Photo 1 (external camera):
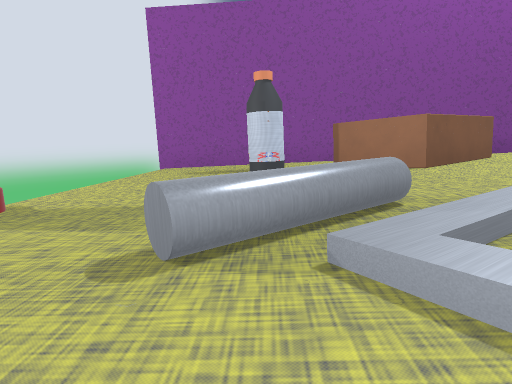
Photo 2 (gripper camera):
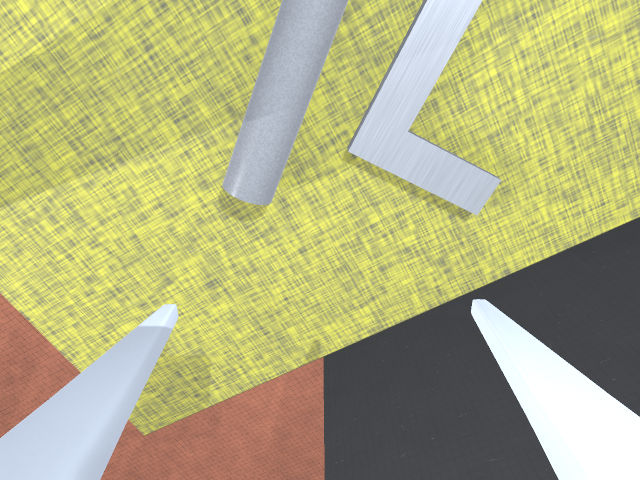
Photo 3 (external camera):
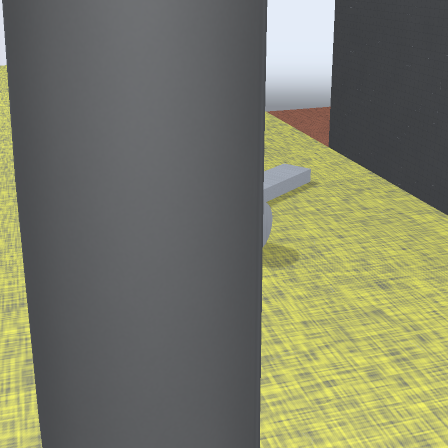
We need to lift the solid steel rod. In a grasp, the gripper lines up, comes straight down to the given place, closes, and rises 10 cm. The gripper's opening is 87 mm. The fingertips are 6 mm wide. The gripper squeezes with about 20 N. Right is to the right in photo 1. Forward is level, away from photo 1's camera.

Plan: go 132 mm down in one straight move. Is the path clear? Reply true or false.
false
